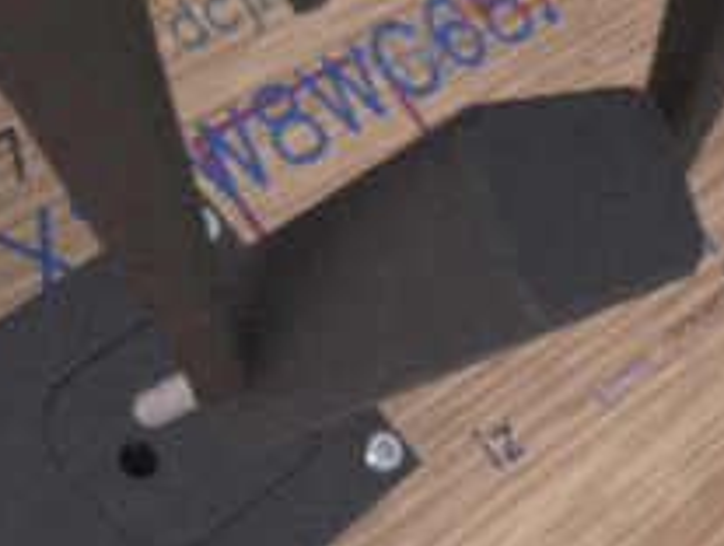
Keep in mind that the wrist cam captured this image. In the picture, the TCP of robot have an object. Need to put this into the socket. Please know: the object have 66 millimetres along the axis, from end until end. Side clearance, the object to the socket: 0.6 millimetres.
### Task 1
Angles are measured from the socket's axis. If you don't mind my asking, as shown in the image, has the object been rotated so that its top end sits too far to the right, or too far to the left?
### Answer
Its top end sits 20.1° too far to the right.
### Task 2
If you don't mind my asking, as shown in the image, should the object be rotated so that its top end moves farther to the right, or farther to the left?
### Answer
Its top end should move 20.1° farther to the left.
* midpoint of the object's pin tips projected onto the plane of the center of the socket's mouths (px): (183, 423)
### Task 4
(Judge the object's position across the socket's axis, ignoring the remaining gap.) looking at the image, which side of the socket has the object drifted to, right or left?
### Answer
left
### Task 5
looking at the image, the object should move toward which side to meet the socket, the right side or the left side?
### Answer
the right side
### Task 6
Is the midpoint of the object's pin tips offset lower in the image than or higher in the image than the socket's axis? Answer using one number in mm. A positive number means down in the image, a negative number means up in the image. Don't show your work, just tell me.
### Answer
+0.6
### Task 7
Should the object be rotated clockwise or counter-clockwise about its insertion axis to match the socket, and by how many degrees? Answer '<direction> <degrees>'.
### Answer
counter-clockwise 14.9
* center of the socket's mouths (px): (190, 420)
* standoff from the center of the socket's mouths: 13.7 mm
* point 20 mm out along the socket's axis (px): (223, 373)
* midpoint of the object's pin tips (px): (204, 393)
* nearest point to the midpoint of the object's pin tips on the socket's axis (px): (211, 389)
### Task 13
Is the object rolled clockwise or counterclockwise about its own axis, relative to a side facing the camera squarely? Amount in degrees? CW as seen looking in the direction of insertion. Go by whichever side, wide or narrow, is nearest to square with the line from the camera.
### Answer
clockwise, 7.2°
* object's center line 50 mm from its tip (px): (474, 256)
